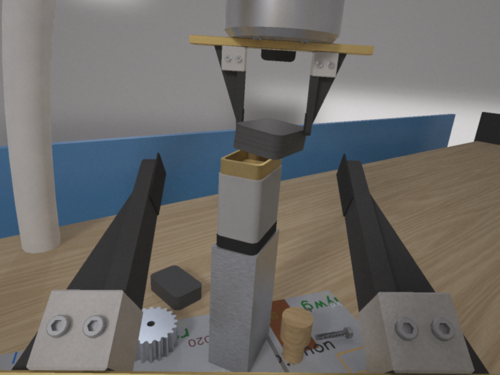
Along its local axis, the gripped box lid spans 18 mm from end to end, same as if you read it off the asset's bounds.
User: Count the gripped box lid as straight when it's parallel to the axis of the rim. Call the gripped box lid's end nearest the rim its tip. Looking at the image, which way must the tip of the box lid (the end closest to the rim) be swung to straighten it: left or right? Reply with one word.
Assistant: right
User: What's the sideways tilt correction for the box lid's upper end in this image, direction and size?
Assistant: Left, 6°
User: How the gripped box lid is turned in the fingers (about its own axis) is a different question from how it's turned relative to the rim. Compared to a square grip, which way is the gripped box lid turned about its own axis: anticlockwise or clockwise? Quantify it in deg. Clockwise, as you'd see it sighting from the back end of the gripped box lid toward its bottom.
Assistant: 26° clockwise
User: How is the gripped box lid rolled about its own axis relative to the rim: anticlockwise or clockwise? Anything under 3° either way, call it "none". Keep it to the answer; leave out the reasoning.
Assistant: Clockwise
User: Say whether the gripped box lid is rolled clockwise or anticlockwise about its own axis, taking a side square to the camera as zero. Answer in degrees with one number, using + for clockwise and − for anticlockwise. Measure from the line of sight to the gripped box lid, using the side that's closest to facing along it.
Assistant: 25
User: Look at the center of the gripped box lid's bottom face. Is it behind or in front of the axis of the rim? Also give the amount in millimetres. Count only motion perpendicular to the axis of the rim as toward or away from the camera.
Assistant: Unclear from this view: somewhere between 5.0 mm in front and 9.0 mm behind. I'd look again from closer, or from another side.
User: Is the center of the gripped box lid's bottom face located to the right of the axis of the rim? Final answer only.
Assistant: Yes
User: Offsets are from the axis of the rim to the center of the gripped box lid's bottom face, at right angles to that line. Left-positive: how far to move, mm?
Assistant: 13.2 mm
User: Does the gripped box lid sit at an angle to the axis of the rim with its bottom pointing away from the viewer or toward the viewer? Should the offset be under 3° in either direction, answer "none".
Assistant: none
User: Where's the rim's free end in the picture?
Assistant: (253, 155)
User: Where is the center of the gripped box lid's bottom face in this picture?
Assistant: (269, 148)
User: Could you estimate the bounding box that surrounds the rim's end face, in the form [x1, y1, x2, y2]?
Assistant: [218, 146, 283, 166]
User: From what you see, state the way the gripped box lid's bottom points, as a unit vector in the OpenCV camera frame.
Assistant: [-0.16, 0.92, 0.36]
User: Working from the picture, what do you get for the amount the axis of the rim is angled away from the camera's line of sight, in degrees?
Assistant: 76
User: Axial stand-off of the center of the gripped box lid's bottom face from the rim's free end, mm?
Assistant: 6.7 mm
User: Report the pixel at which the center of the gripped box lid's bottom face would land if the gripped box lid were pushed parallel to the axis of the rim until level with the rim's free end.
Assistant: (269, 156)
